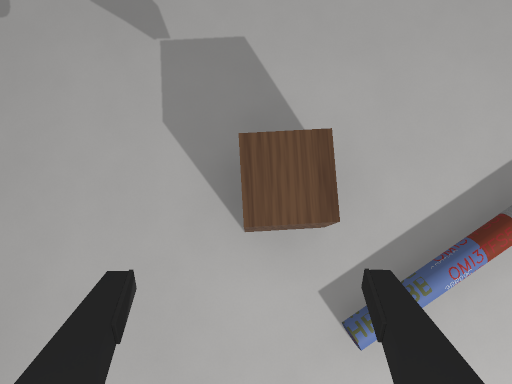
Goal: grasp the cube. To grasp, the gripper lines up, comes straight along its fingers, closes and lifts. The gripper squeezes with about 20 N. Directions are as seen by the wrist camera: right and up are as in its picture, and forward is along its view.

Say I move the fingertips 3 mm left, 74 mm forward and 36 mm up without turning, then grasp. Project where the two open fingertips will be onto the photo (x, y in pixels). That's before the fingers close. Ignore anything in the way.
[169, 176] and [321, 176]

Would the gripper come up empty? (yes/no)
yes
